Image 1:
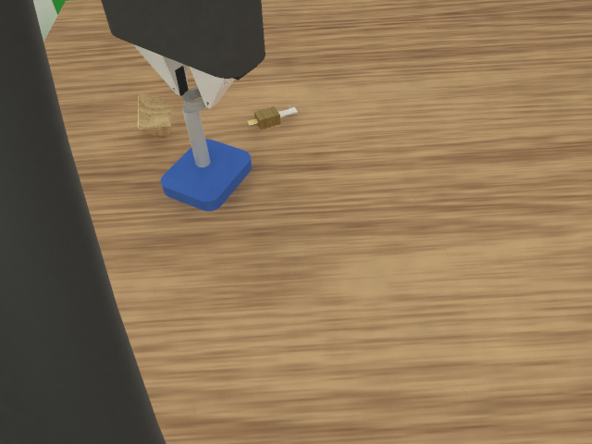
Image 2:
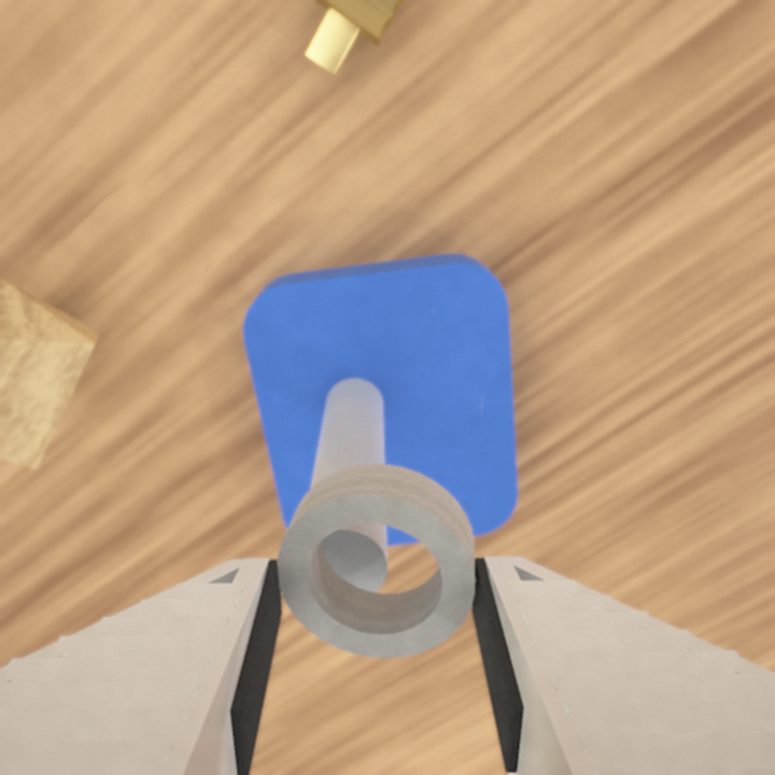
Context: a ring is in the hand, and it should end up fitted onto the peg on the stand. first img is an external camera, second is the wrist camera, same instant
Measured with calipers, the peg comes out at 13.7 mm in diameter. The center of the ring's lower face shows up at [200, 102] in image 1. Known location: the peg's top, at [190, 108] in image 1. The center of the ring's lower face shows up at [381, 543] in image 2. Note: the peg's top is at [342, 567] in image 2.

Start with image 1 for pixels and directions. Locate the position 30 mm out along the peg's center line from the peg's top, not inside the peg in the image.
[183, 77]
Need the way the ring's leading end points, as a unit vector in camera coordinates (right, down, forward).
[0.14, 0.71, 0.69]
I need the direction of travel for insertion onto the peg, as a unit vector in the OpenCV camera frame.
[0.03, 0.66, 0.75]
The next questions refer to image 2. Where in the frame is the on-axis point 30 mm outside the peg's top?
[328, 750]
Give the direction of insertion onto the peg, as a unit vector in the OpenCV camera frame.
[-0.02, -0.38, 0.93]
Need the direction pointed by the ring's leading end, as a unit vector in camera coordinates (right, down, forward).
[0.12, -0.37, 0.92]
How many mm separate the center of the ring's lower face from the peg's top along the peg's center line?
3.9 mm
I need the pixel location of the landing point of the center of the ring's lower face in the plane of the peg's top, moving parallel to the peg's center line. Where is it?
[381, 527]
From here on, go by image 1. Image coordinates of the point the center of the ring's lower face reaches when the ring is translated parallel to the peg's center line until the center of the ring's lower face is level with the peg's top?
[201, 106]
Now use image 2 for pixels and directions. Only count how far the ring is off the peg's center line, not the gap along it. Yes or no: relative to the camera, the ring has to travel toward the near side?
No
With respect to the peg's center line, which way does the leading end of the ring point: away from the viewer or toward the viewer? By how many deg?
0°
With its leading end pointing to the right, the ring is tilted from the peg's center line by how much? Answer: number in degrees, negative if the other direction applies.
8
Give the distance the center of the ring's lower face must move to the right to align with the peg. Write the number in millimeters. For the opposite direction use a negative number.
-5.7
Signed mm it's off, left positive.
-5.7 mm
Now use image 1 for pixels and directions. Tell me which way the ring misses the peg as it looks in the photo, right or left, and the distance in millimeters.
Right, 9.3 millimeters
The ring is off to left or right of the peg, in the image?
Right
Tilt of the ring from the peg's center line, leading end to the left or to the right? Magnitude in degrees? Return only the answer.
5° right
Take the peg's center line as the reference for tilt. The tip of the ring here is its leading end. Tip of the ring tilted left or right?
Right
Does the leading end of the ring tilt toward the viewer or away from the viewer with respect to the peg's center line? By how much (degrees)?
6° toward
